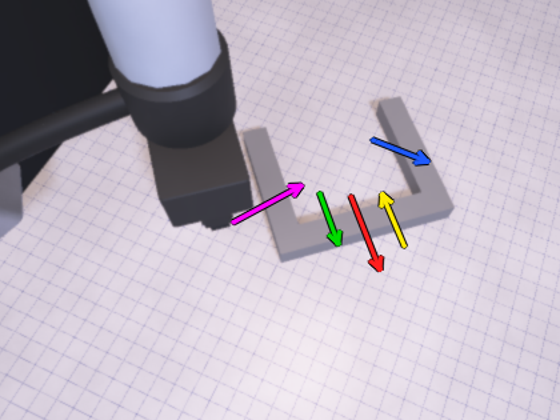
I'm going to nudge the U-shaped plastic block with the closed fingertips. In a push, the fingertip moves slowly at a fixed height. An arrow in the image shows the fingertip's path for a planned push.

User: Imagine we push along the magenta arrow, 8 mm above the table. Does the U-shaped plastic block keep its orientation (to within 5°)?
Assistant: No
